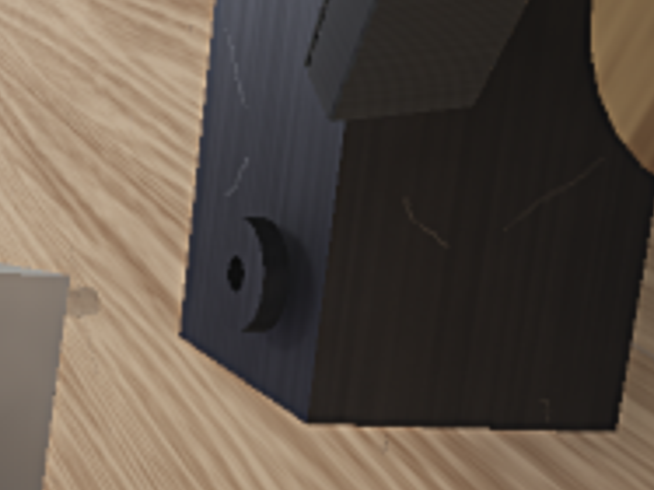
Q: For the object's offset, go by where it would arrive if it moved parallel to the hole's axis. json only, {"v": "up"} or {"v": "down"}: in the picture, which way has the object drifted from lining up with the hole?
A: {"v": "down"}
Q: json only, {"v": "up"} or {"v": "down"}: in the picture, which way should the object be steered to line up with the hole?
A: {"v": "up"}
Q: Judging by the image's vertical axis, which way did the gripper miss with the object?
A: Down
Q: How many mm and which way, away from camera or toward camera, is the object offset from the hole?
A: 24.4 mm toward the camera.
